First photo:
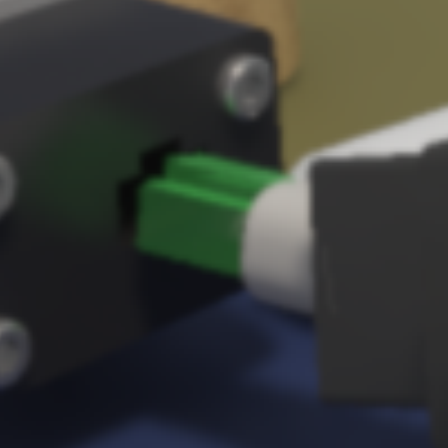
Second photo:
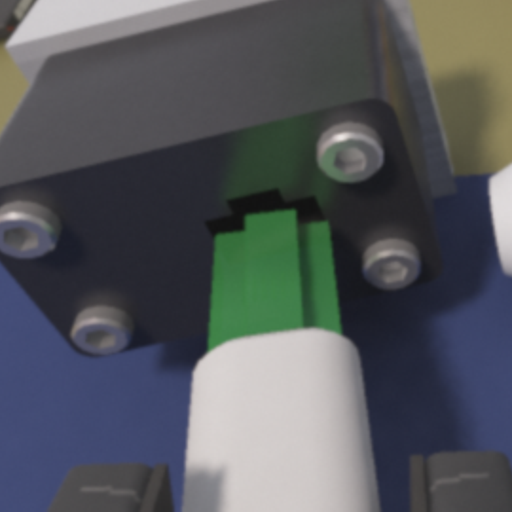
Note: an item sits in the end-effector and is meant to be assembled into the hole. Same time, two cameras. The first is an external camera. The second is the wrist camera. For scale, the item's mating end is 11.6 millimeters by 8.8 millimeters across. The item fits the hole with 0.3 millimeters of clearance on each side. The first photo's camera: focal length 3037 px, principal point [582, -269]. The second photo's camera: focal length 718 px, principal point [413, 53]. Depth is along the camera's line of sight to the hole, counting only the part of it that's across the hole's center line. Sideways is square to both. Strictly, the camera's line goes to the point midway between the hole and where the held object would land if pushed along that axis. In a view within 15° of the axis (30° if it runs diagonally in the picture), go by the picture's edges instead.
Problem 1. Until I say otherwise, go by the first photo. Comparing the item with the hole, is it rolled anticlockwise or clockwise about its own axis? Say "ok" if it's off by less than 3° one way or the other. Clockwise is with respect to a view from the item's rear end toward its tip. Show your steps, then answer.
Across its tip, its midline runs from [173, 251] to [181, 167]
Matched to the hole, that would run from [180, 249] to [173, 169]
So it's rolled about 14° clockwise
So: clockwise

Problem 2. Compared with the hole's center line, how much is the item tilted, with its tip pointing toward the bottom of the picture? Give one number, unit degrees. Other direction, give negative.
3

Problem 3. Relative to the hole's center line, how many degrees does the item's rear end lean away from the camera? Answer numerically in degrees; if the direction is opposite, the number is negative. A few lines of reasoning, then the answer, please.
If it were straight, the item would be seen about 45° from end-on
It's seen about 49° from end-on
Its rear end leans 49 - 45 = 4° further from the camera, so its tip points nearer to the camera
So: 4

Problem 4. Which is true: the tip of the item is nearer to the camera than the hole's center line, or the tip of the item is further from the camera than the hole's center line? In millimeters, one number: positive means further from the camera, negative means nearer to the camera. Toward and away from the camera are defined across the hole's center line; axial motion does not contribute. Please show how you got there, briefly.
The first photo: tip at [177, 209], hole at [163, 197]
The second photo: tip at [275, 248], hole at [270, 231]
Let g be the gap along the axis, d the offset away from the first photo's camera, and s the offset downward in the first photo
s ≈ 0.7 mm
In the first photo it looks 1.7 mm out along the axis: 0.7 g + 0.71 d = 1.7
In the second photo it looks 0.7 mm across the axis (right is positive): 0.99 d - 0.15 s = 0.7
Solving: g = 1.6 mm, d = 0.8 mm
So: 0.8

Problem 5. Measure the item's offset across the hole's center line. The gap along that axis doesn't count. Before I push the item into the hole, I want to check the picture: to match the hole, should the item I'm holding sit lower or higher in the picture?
higher

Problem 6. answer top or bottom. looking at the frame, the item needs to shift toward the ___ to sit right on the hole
top

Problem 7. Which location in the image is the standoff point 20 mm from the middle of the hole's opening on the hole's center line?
[298, 242]

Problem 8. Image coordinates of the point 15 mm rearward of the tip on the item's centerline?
[287, 237]

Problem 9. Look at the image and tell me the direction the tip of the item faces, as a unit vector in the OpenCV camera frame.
[-0.81, -0.10, 0.57]

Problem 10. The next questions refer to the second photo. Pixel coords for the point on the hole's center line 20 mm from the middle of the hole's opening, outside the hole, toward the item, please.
[253, 407]

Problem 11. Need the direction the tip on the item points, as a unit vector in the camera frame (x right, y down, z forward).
[-0.18, -0.52, 0.84]

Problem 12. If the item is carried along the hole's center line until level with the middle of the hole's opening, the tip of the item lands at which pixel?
[276, 237]

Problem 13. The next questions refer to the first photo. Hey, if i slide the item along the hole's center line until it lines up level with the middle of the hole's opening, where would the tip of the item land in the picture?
[166, 206]

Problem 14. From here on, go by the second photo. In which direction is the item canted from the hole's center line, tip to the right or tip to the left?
left

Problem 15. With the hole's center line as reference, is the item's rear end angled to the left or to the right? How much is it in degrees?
right, 5°

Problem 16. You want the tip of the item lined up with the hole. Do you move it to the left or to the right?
left

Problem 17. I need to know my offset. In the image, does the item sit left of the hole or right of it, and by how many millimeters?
Right of it, 0.7 mm
